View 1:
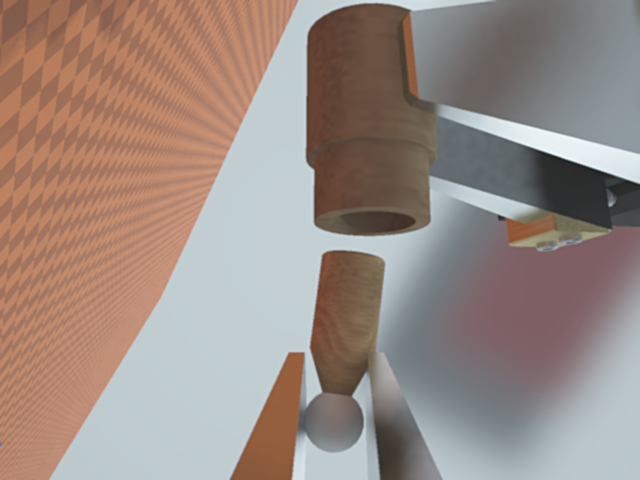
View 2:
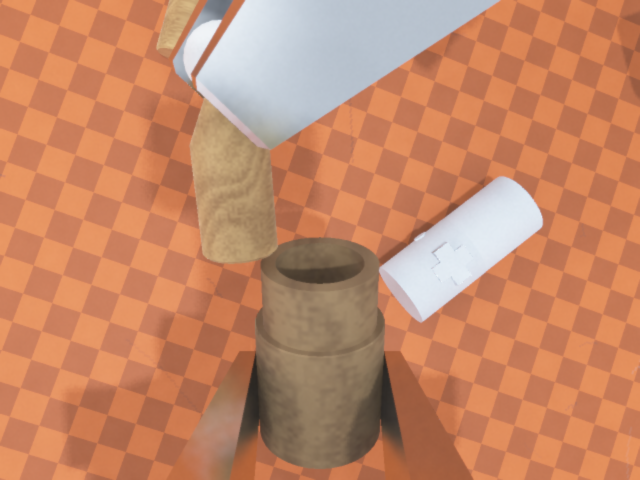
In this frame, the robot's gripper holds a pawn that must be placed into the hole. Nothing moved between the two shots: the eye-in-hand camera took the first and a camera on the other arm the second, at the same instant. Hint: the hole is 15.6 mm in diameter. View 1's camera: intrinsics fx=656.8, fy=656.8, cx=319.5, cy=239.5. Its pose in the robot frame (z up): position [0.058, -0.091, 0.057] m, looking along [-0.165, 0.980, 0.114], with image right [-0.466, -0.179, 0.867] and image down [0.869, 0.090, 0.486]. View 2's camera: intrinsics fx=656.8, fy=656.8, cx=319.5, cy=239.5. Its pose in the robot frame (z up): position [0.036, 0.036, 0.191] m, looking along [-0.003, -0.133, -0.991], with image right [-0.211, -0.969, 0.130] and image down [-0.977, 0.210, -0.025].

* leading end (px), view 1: (353, 257)
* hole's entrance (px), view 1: (371, 222)
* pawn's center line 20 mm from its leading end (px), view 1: (341, 359)
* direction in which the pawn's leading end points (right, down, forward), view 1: [0.13, -0.97, 0.22]
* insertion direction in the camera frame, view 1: [0.00, -0.97, 0.23]
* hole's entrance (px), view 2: (319, 262)
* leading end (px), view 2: (240, 251)
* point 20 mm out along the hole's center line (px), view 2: (319, 152)
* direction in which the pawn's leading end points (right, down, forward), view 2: [0.06, 0.95, 0.32]
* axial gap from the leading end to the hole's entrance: 3.5 mm
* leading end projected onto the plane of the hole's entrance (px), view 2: (241, 269)
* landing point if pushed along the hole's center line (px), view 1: (353, 239)

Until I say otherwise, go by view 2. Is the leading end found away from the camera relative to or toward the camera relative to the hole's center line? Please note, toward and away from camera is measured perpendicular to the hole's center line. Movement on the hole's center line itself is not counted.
toward

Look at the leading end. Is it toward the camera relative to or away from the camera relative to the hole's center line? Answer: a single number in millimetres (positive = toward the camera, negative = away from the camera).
1.9

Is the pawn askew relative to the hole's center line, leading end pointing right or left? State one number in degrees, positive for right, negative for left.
2.8

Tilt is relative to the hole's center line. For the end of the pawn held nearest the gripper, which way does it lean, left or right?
left

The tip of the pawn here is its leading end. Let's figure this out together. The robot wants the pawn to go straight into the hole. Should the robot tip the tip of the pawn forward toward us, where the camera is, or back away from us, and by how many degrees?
Back away from us, 6.7 degrees.

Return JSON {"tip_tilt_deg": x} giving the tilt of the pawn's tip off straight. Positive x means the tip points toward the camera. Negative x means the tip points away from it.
{"tip_tilt_deg": 6.7}
